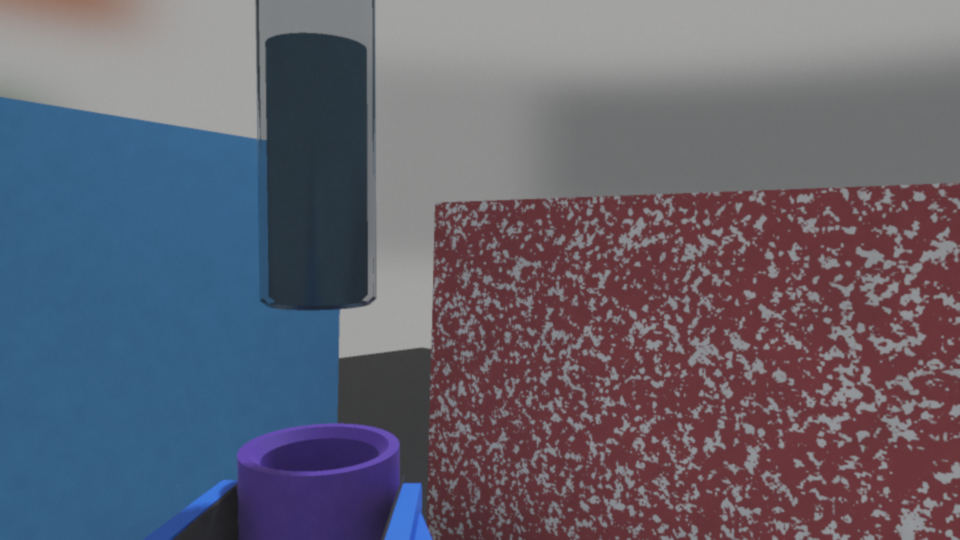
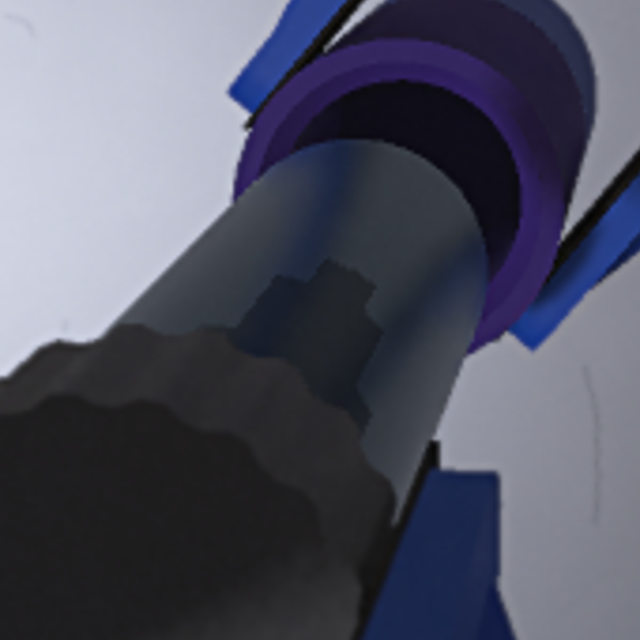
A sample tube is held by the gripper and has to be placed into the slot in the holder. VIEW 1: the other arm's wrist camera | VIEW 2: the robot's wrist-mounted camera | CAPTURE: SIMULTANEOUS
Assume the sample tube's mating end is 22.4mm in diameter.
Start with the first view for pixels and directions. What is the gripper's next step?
It's lined up and straight, so guide it straight in.
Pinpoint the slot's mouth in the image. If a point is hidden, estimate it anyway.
[320, 446]
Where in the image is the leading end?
[319, 304]
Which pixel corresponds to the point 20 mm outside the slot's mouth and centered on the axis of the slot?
[319, 347]
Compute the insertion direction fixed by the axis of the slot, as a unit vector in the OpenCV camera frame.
[-0.01, 1.00, 0.06]
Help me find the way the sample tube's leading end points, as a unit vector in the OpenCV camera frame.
[-0.01, 1.00, 0.06]
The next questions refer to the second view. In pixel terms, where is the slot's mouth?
[398, 205]
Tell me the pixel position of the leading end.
[354, 271]
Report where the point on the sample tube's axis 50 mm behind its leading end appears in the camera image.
[241, 445]
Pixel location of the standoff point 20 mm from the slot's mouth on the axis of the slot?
[369, 249]
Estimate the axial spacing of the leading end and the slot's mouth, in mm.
28.8 mm
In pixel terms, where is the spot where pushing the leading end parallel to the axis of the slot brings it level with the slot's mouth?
[398, 205]
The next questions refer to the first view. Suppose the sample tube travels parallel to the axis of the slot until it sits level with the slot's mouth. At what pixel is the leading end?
[320, 446]
